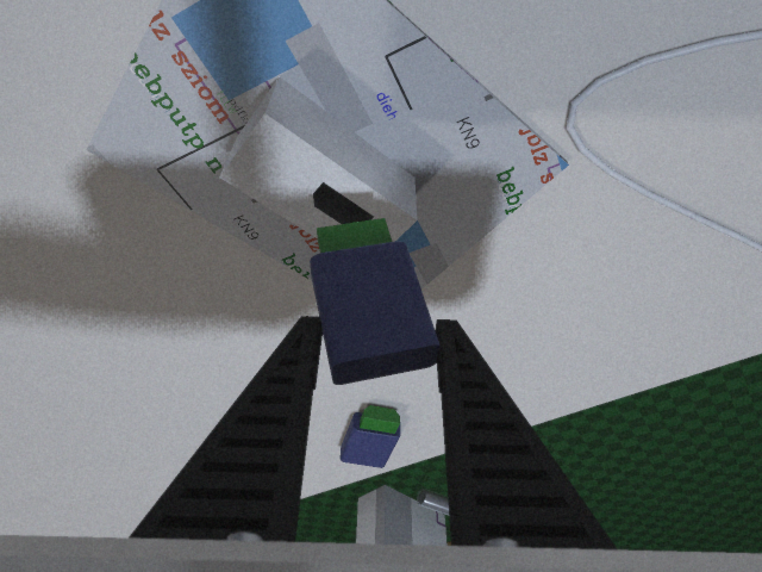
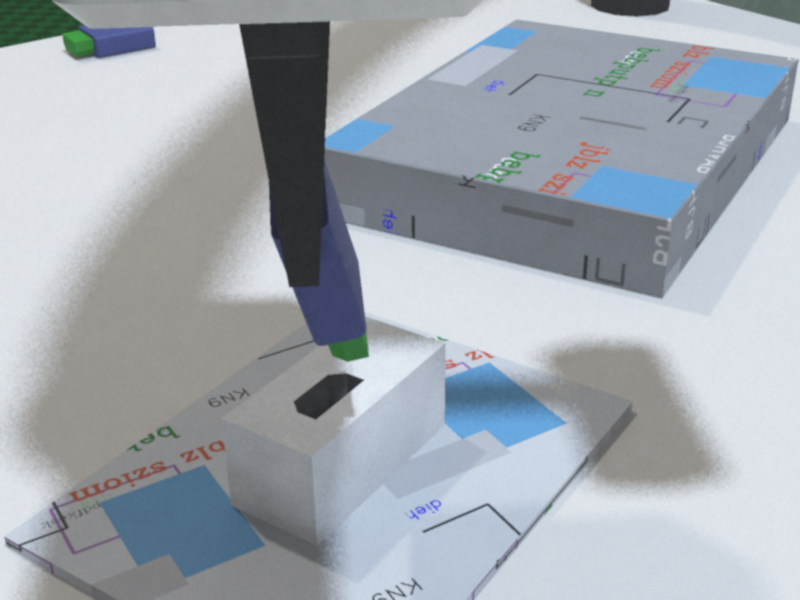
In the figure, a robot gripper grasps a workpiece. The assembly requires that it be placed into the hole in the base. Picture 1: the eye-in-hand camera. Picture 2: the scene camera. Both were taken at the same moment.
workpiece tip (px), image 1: (350, 232)
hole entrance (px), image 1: (340, 209)
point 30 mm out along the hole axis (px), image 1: (332, 276)
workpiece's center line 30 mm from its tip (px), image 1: (376, 328)
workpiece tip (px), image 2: (348, 331)
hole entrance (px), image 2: (325, 393)
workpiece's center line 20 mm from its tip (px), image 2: (324, 265)
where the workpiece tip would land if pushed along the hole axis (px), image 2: (351, 402)
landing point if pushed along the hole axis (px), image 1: (354, 193)
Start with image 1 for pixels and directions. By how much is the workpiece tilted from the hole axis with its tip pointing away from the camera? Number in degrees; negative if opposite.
-11.6
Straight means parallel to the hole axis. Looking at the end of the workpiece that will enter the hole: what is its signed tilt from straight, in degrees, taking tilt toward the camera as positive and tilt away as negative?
11.6°
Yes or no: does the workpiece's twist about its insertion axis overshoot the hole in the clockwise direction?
No
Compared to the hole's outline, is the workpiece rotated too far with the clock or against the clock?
against
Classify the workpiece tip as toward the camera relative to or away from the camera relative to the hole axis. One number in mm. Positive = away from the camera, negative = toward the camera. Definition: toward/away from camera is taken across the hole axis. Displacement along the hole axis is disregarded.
-5.9
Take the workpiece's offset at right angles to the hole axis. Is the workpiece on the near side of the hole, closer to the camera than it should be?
Yes
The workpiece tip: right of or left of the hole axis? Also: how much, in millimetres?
right, 3.5 mm
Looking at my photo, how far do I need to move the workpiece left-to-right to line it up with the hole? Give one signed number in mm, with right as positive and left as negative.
-3.5 mm
